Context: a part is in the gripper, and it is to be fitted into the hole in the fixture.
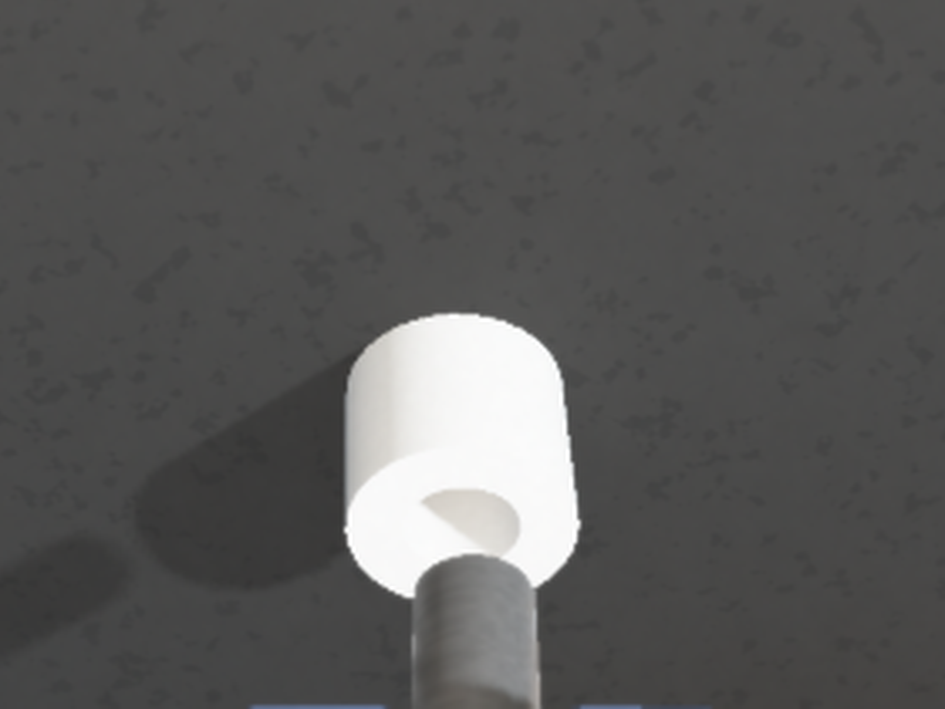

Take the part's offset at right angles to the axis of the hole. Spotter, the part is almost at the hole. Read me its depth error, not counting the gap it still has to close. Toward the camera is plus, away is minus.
+4 mm
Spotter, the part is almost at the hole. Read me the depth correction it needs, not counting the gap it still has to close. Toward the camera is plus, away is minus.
-4 mm
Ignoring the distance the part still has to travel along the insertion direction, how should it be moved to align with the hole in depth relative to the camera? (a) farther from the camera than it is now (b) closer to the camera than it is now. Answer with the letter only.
a
